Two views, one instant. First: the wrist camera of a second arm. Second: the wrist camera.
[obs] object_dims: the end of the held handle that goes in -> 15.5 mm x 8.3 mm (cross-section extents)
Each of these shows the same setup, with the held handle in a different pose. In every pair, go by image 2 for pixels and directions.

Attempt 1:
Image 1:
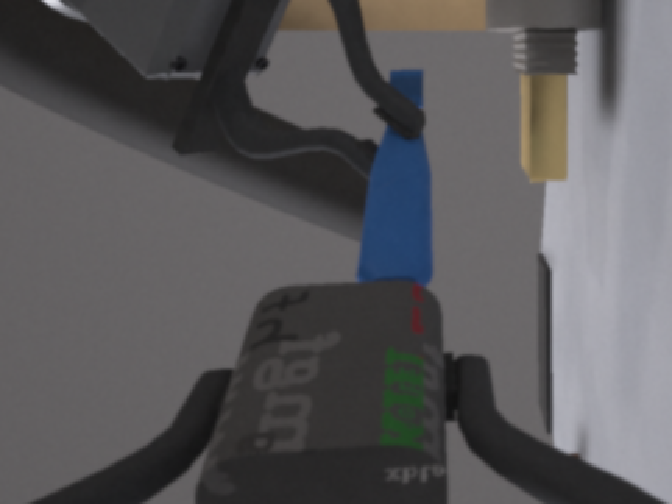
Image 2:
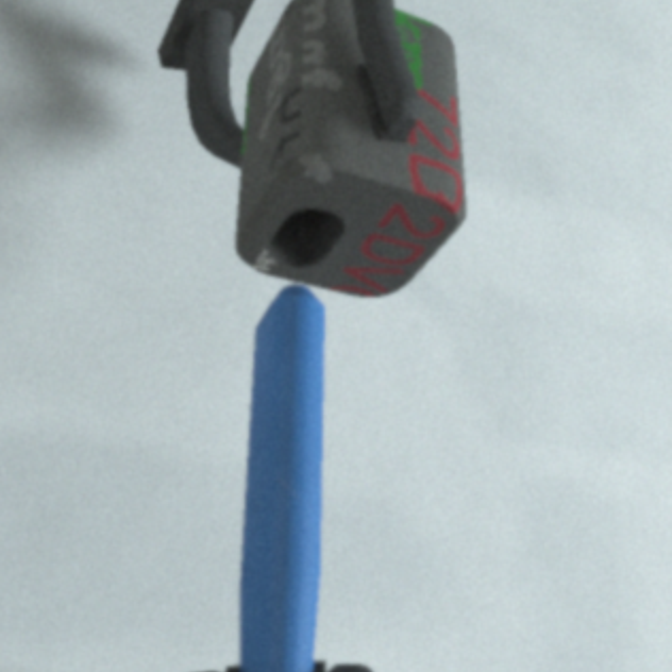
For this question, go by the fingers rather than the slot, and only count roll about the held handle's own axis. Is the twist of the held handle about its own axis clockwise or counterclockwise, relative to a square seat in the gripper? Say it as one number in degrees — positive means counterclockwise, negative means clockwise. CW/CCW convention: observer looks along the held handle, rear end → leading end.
-28

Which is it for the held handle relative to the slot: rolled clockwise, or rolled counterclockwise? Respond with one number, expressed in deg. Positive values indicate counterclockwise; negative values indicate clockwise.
-1

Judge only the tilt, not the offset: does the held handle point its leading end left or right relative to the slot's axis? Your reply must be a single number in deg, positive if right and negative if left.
0

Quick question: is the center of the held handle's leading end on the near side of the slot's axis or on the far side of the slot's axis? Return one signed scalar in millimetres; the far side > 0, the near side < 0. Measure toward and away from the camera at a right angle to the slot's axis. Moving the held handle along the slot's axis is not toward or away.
+4.4

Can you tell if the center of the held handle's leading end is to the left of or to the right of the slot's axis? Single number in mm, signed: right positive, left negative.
-2.1

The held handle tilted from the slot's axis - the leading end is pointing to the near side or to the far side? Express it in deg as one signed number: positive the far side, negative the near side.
0

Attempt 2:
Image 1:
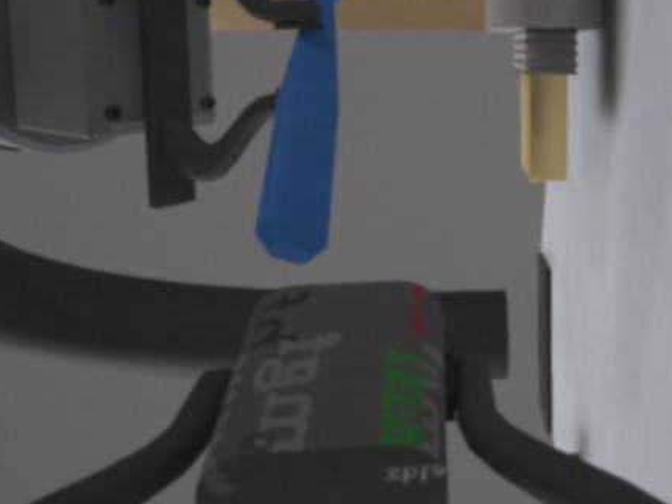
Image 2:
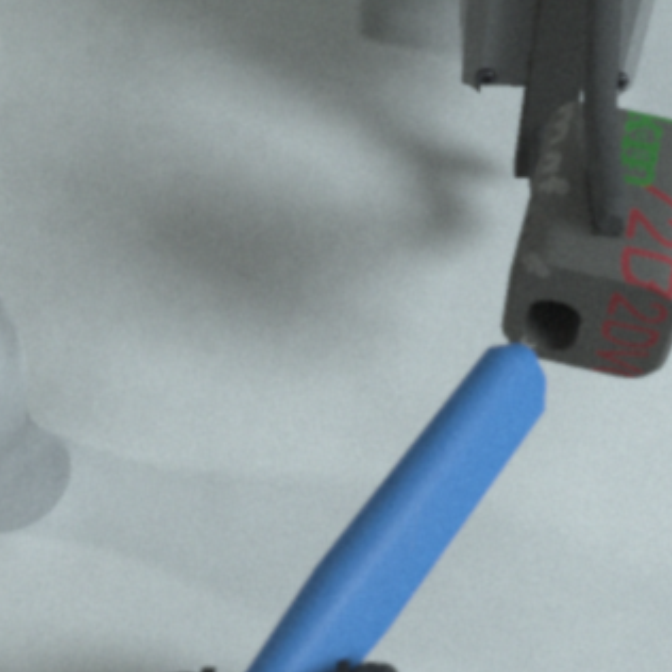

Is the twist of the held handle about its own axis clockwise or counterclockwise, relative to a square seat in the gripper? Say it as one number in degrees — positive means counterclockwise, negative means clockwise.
+31

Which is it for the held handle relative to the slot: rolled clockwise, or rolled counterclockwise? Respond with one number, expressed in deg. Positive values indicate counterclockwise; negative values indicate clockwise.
+32

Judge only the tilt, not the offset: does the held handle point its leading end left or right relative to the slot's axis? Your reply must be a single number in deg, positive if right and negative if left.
+20

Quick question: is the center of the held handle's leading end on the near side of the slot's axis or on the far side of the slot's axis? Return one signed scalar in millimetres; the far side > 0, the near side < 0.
-16.6

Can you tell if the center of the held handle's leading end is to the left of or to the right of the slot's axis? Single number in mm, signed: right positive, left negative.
-2.5

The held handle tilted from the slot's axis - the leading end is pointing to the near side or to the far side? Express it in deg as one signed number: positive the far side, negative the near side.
+1
